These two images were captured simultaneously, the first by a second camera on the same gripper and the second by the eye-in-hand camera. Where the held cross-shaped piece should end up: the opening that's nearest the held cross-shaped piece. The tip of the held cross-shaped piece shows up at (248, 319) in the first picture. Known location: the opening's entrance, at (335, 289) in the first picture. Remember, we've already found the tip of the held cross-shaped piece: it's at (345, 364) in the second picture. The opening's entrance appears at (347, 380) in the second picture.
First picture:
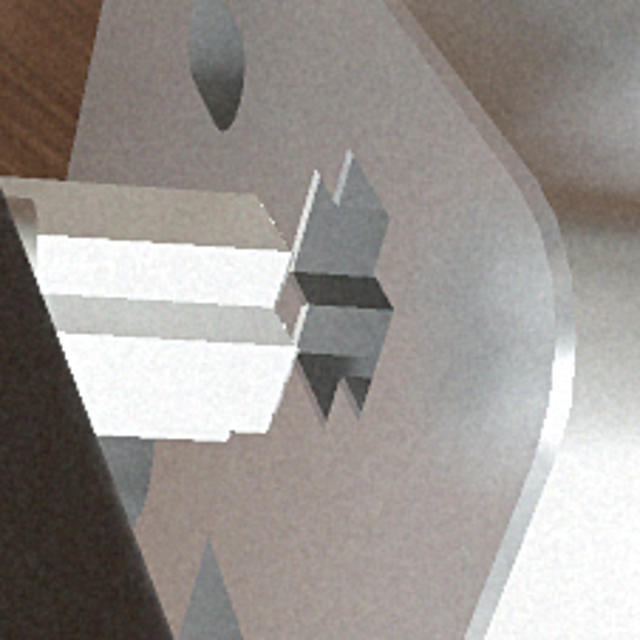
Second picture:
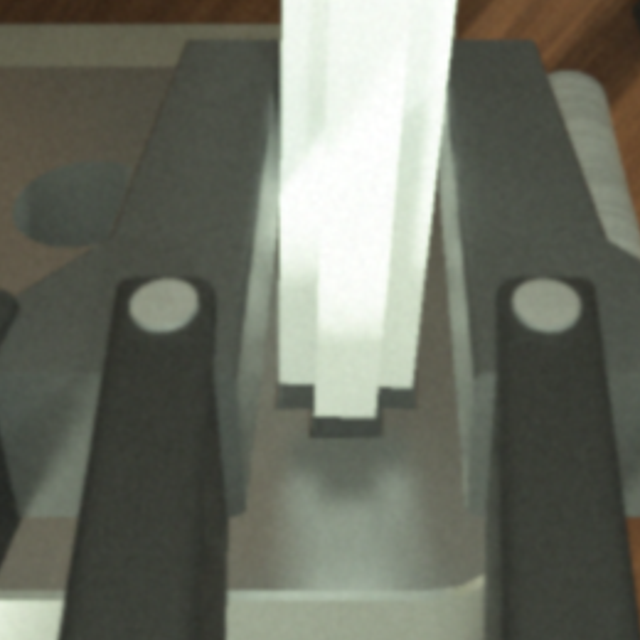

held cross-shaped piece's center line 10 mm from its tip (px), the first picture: (105, 310)
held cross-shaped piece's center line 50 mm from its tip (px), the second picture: (366, 14)
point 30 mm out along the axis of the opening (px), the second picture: (344, 187)
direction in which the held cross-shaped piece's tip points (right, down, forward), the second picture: [-0.05, 0.82, 0.57]
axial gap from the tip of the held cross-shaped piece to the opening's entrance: 7 mm
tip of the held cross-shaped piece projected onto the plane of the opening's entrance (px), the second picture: (346, 407)
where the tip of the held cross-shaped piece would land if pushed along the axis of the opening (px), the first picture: (354, 326)
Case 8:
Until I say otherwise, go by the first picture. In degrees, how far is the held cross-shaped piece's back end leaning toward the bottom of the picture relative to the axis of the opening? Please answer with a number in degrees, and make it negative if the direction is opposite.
0
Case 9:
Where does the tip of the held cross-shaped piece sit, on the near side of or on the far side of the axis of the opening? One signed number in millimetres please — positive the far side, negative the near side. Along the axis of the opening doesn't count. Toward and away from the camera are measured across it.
-4
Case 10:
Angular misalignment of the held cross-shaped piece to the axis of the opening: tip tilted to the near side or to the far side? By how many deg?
far side, 6°
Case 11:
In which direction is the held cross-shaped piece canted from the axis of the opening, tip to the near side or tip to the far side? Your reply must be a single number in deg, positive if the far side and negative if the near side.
6
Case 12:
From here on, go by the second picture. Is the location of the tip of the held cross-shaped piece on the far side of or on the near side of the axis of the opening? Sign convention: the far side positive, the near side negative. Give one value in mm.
-4
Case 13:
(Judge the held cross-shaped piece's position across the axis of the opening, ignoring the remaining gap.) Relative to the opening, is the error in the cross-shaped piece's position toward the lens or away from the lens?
Toward the lens
